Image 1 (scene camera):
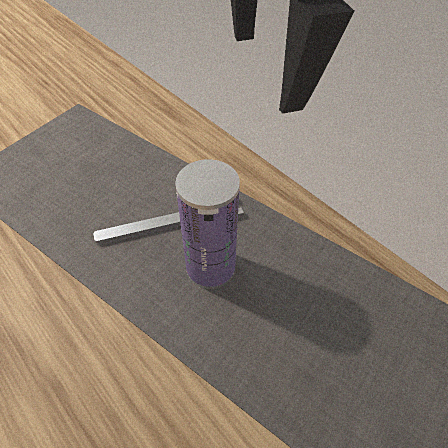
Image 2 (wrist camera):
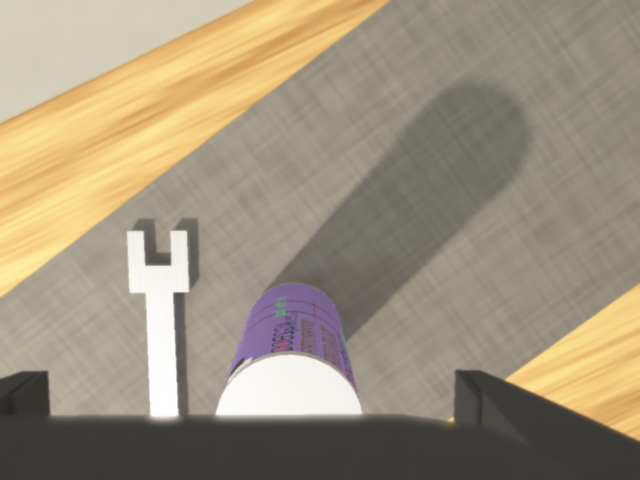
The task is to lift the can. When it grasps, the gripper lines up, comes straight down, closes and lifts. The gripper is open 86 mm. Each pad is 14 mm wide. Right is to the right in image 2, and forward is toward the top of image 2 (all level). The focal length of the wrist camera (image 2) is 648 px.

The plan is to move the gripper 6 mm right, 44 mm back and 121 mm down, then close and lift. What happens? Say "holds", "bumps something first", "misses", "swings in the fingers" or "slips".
holds

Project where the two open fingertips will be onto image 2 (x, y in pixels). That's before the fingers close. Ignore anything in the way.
(185, 393) and (396, 392)

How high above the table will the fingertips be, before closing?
101 mm

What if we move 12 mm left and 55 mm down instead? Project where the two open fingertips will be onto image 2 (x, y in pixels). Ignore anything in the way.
(82, 331) and (372, 331)

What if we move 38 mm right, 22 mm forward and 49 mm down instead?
(246, 259) and (546, 260)

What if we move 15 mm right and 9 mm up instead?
(109, 416) and (537, 414)
